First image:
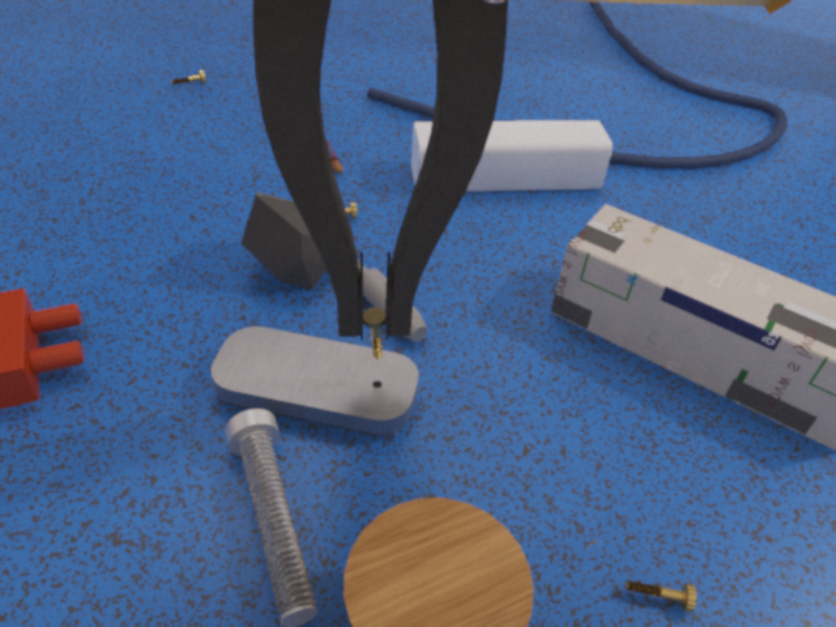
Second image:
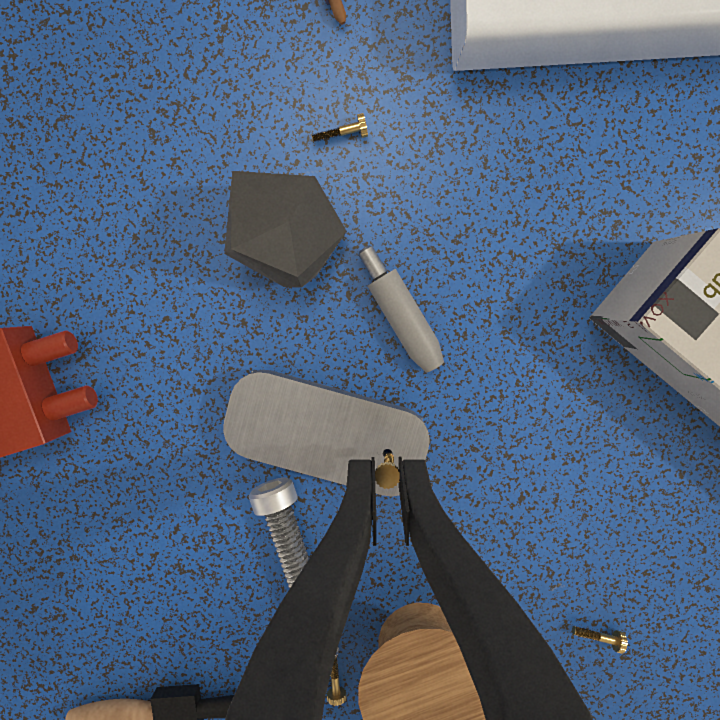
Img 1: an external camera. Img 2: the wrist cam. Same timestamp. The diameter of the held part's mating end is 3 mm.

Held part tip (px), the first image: (377, 355)
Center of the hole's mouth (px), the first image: (377, 384)
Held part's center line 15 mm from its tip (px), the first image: (374, 322)
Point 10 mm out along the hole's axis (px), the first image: (377, 363)
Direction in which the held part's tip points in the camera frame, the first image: [0.02, 0.72, 0.70]
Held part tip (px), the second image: (389, 457)
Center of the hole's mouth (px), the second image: (387, 453)
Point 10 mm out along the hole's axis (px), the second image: (388, 462)
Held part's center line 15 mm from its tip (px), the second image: (387, 473)
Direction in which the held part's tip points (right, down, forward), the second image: [0.09, -0.11, 0.99]
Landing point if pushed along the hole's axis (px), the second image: (387, 447)
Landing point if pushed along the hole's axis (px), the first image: (377, 379)

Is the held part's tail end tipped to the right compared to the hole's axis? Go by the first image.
No

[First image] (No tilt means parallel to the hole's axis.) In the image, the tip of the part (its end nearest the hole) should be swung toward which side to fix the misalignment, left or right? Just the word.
left

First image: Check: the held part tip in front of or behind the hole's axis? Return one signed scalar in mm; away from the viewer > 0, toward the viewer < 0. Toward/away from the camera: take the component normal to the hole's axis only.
2
